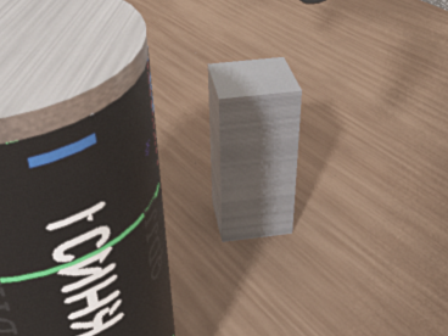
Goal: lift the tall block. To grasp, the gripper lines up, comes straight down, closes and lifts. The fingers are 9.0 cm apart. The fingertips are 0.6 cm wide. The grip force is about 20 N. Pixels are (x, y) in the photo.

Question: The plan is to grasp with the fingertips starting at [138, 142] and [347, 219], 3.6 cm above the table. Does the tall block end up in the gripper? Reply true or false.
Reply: false
